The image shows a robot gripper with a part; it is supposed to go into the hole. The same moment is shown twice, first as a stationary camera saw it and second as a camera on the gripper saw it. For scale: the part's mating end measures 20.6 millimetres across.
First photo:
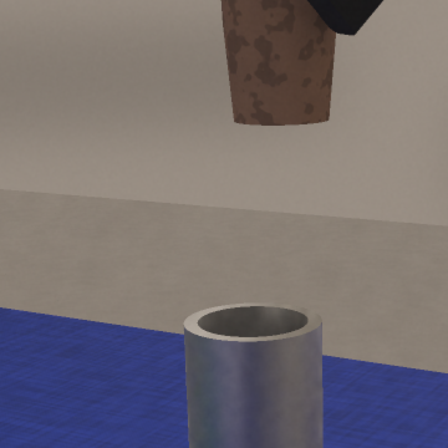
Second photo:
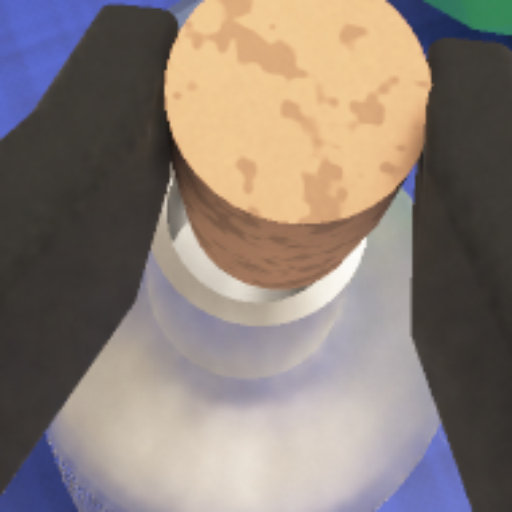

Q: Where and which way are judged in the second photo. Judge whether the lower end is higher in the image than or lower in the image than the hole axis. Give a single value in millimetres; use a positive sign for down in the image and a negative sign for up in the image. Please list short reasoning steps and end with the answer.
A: Lower end at (275, 199), hole at (256, 212)
Gap along the axis ≈ 36.9 mm
Pushed straight in, it lands at (258, 280)
Its miss has a component of 68.6 px down in the image
Scale that way ≈ 8.6 px/mm
Offset = 68.6 / 8.6 = 8.0 mm
Answer: 8.0
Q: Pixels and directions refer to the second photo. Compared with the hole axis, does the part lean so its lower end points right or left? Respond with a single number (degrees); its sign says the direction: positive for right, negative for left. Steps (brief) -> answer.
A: Lower end at (275, 199)
30 mm back along its center line: (294, 108)
If it were straight, that would be at (294, 108)
The difference has a component of 0.0 px right
At about 11.96 px/mm, that's 0.0 / 11.96 = 0.0 mm
Its tail end leans asin(0.0 / 30) = 0° that way
Answer: 0
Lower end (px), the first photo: (281, 120)
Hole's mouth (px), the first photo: (252, 321)
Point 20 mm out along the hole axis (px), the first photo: (250, 216)
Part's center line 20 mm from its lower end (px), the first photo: (279, 7)
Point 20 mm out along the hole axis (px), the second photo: (264, 166)
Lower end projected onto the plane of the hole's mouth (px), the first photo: (284, 313)
